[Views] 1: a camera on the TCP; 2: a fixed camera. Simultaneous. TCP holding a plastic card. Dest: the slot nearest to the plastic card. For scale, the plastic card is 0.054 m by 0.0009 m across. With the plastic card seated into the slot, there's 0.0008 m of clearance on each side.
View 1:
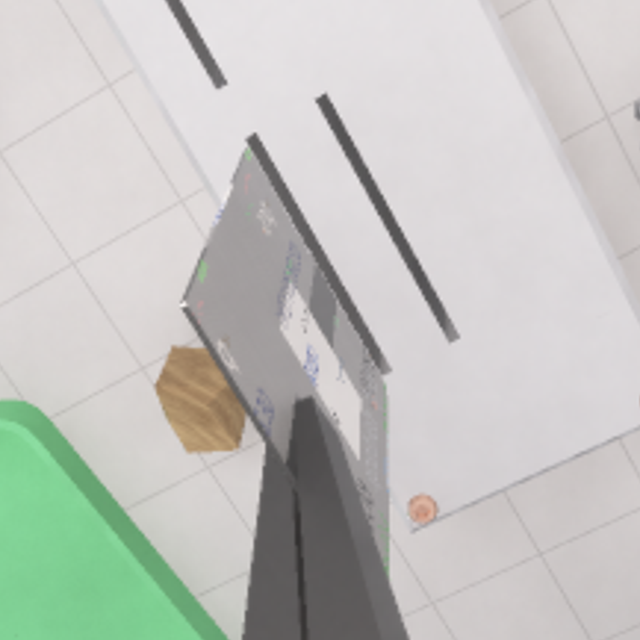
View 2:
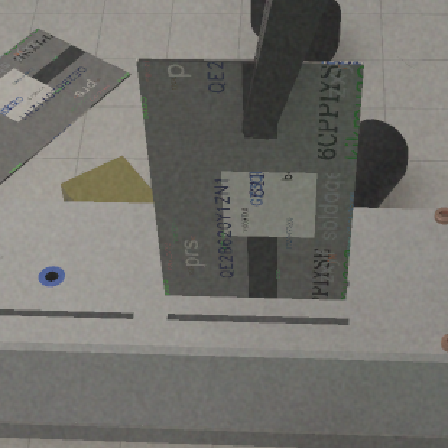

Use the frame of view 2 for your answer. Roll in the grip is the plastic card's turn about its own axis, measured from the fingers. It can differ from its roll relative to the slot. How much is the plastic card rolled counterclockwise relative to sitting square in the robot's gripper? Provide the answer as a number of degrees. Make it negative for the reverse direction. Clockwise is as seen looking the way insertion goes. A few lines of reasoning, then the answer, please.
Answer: Across its leading end, its midline runs from [169, 294] to [341, 299]
Square in the fingers, that would run from [169, 294] to [341, 299]
So it's rolled about 0°
So: 0
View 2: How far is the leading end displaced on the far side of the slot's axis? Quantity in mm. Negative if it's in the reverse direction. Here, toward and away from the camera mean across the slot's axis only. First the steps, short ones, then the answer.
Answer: View 2: leading end at [255, 297], slot at [257, 319]
View 1: leading end at [318, 271], slot at [321, 258]
Let g be the gap along the axis, d the offset away from view 2's camera, and s the offset to the right in view 2
s ≈ -0.6 mm
In view 2 it looks 6.6 mm out along the axis: 0.64 g + 0.77 d = 6.6
In view 1 it looks 2.5 mm out along the axis: 0.3 g - 0.6 d + 0.75 s = 2.5
Solving: g = 10.1 mm, d = 0.1 mm
So: 0.1
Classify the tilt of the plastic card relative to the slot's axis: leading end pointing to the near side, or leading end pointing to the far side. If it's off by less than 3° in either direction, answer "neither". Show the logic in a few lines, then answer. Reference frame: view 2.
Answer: If it were straight, the plastic card would be seen about 41° from end-on
It's seen about 40° from end-on
Its tail end leans 41 - 40 = 1° to the near side, so its leading end points to the far side
So: neither
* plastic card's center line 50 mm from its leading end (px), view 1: [304, 371]
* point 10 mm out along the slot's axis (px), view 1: [319, 274]
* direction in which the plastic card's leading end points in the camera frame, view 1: [0.08, -0.39, 0.92]
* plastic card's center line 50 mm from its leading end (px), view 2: [252, 173]
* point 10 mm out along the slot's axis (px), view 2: [257, 297]
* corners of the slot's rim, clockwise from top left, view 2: [167, 313], [349, 318], [349, 325], [166, 320]
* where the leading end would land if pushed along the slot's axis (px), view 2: [255, 319]
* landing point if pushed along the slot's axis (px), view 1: [319, 255]
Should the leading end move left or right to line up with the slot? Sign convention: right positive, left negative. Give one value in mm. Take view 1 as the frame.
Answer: 0.3
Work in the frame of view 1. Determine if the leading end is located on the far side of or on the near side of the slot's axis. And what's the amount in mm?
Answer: near side, 0.6 mm
